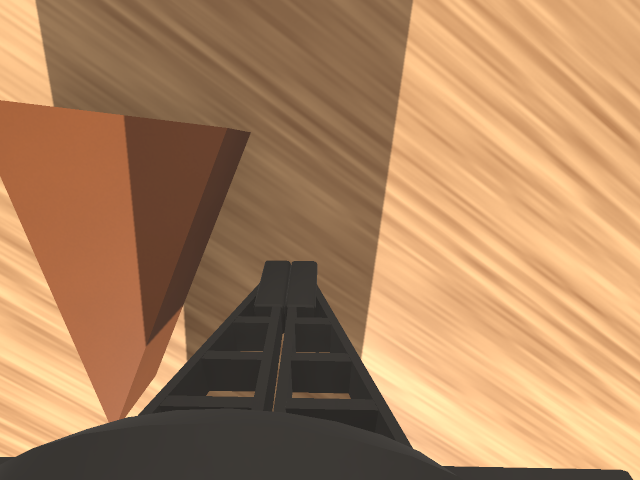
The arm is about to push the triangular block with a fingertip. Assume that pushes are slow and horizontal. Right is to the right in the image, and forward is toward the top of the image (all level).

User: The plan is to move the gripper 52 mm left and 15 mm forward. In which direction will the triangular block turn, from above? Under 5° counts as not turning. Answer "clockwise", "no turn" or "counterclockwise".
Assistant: no turn
